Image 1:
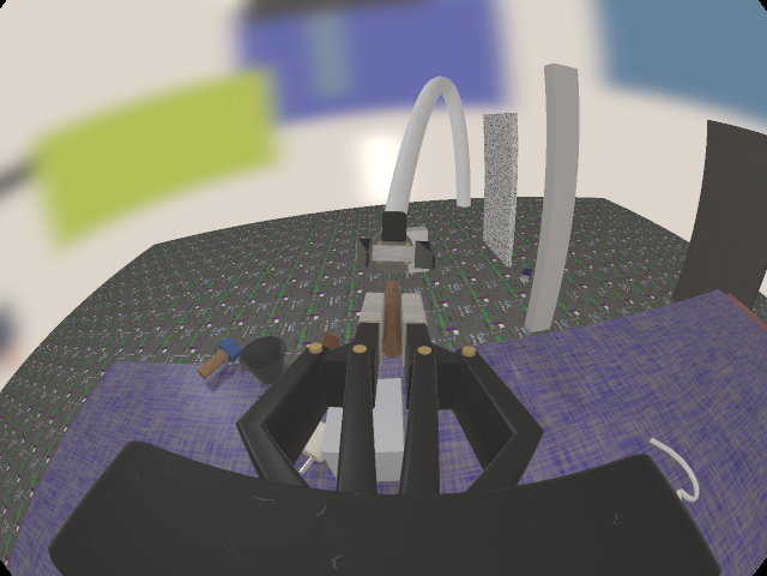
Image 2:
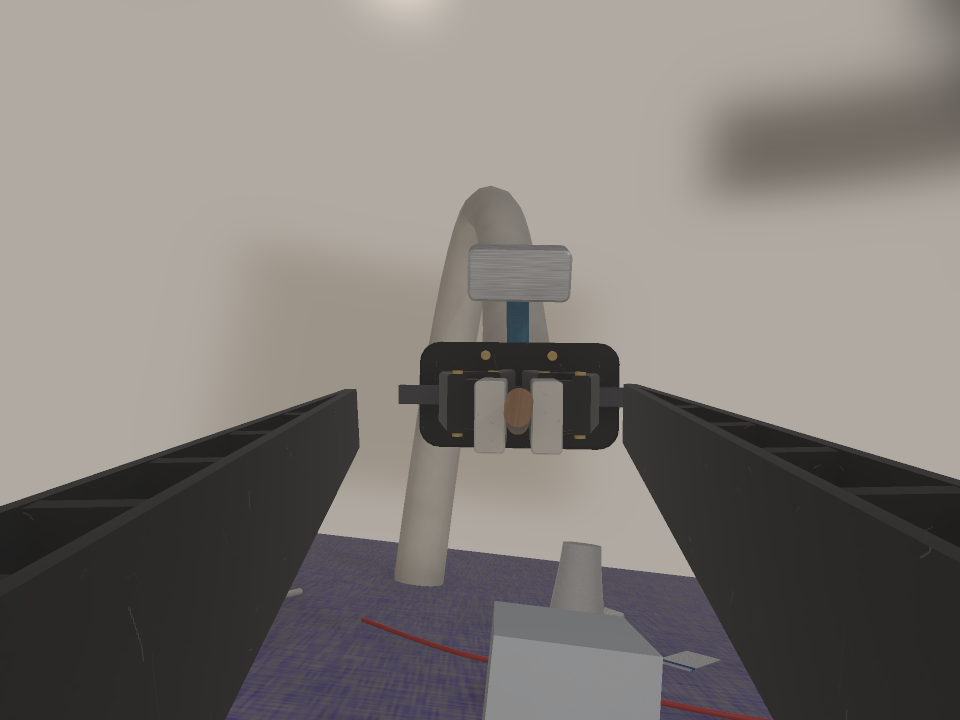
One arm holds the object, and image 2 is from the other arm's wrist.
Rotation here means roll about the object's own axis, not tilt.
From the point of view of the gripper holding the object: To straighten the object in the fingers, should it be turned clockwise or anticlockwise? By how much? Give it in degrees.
Clockwise, 8.3 deg

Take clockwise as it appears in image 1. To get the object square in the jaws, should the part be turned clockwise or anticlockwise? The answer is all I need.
Clockwise

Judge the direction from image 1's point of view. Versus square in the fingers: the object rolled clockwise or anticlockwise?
Anticlockwise

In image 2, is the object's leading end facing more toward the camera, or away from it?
Toward
